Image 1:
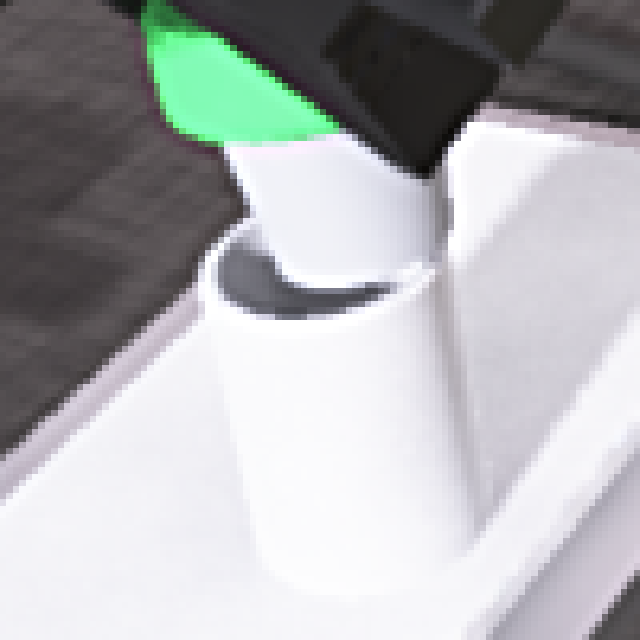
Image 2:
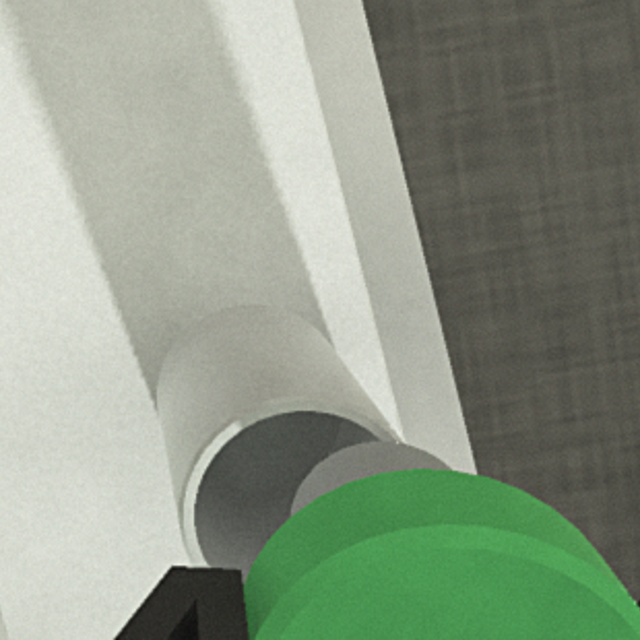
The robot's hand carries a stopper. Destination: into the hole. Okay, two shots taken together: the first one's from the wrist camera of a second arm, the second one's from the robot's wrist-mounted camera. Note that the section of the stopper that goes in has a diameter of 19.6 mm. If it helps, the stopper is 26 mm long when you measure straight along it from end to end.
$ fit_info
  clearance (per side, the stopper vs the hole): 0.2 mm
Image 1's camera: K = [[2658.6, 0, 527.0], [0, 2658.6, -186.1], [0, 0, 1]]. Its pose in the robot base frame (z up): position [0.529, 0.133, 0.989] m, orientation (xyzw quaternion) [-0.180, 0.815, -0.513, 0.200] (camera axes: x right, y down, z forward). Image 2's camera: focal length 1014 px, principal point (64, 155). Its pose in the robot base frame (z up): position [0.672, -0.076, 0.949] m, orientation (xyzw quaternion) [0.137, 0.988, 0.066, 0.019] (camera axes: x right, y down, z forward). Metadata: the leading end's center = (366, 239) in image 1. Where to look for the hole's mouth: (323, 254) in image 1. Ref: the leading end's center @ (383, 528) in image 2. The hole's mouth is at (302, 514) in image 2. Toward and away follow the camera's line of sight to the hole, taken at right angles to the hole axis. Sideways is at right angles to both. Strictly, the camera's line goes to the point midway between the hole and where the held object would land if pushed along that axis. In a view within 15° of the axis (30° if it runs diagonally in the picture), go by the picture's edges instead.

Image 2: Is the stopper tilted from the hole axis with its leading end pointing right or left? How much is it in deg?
Right, 5°
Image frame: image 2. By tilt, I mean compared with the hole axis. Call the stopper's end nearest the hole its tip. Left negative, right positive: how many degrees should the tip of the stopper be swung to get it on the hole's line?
-5°
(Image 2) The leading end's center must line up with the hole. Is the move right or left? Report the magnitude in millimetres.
Left, 6 mm
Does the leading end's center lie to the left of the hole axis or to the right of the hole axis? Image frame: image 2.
Right
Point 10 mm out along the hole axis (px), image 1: (304, 160)
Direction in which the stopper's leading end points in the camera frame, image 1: [0.22, 0.92, 0.32]
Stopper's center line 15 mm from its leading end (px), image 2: (420, 630)
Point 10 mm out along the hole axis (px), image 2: (328, 573)
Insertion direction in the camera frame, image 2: [0.02, -0.14, 0.99]
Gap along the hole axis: 4 mm
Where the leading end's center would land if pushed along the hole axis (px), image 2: (371, 508)
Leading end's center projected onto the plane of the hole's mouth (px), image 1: (372, 273)
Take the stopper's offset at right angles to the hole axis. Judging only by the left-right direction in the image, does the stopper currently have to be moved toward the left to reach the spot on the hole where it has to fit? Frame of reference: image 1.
Yes
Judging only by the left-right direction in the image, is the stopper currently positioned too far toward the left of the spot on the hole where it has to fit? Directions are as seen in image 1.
No
